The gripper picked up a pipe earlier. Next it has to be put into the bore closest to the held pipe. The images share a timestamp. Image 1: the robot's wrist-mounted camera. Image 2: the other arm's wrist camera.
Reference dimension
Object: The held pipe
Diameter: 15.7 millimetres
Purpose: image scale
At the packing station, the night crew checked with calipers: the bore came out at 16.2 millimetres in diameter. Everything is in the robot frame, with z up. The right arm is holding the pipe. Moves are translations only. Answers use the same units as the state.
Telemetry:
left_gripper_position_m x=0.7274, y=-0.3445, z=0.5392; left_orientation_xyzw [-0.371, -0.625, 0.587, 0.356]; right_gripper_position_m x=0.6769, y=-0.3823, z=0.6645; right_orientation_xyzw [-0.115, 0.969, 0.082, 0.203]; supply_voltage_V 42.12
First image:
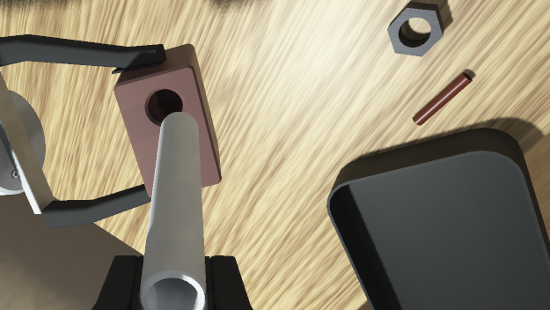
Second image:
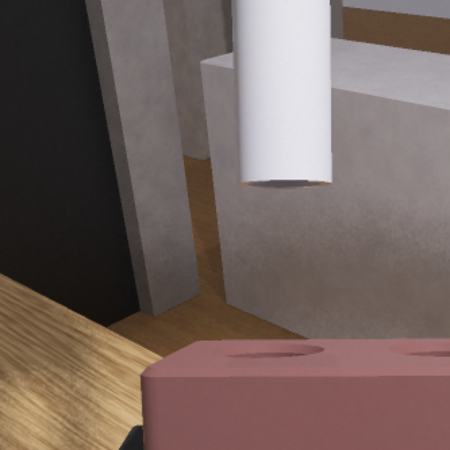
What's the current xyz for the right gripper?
x=0.6769, y=-0.3823, z=0.6645
